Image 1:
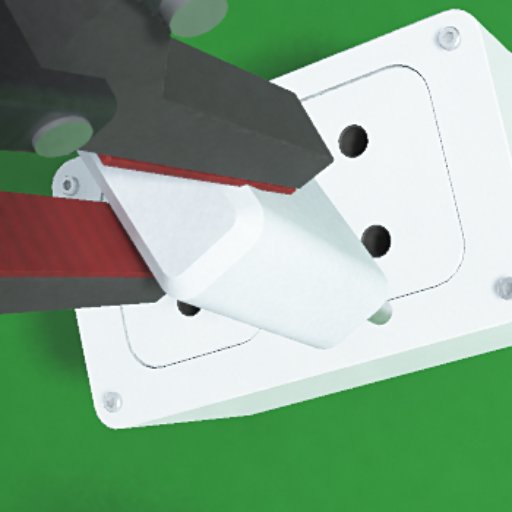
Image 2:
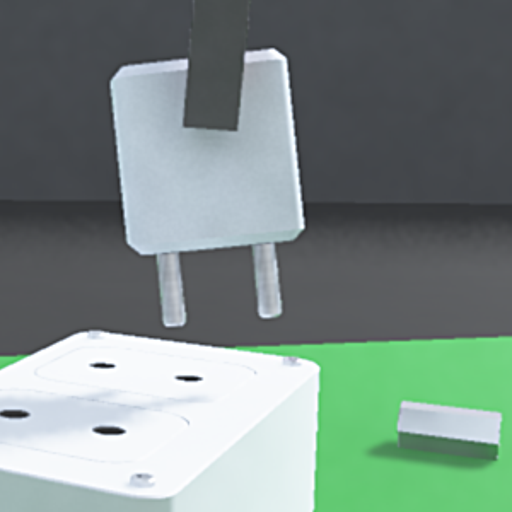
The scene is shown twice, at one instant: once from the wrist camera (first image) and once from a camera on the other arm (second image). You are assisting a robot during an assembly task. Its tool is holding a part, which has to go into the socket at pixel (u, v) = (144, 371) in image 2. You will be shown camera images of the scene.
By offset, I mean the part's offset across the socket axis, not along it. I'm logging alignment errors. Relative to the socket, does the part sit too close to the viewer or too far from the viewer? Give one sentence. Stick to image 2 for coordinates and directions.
It sits too close to the viewer.

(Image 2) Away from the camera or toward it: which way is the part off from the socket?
toward

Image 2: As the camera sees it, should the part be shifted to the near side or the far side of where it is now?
the far side

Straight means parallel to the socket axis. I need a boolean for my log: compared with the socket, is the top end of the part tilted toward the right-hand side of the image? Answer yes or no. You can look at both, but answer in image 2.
no

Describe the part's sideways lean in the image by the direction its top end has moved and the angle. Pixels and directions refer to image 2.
Left, 8°

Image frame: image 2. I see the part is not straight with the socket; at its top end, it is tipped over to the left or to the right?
It is tipped to the left.

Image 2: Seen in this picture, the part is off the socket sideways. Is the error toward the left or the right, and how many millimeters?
Toward the right, 15.3 mm

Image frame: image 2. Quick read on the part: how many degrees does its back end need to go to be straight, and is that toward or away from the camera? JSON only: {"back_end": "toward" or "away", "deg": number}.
{"back_end": "toward", "deg": 6}

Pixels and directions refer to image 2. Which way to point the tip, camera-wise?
Away from the camera.

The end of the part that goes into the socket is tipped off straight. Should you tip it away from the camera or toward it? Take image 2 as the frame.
away
